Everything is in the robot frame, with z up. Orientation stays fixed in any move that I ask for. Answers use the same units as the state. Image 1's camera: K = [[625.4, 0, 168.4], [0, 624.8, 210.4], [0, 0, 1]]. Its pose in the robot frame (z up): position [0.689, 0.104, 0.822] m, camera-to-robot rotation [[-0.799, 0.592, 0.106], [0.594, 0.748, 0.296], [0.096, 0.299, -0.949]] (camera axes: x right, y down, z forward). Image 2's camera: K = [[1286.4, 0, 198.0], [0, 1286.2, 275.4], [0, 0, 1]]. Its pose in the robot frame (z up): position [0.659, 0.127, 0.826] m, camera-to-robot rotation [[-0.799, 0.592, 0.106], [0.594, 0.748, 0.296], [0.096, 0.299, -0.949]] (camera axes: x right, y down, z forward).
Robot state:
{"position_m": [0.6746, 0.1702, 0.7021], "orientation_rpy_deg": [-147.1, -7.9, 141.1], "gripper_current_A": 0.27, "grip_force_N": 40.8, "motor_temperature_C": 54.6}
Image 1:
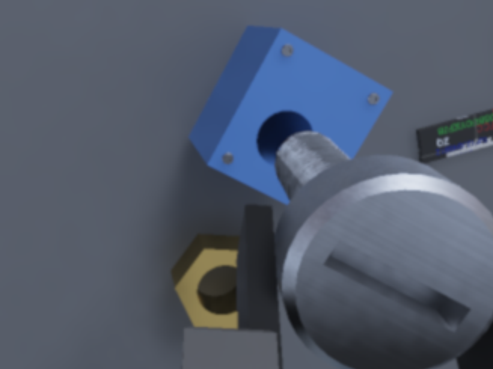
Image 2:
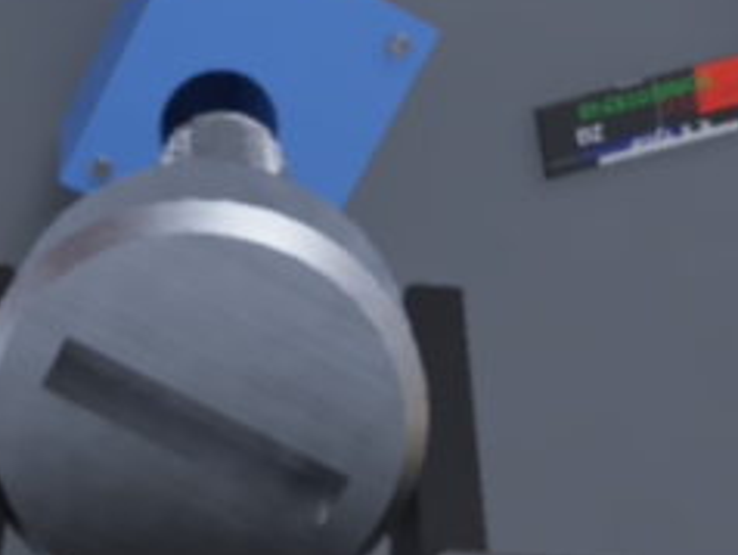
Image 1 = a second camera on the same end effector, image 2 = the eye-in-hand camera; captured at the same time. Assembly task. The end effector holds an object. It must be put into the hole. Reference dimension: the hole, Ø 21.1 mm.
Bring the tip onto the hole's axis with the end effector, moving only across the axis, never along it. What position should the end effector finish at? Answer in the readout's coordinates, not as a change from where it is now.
[0.6718, 0.1723, 0.7021]
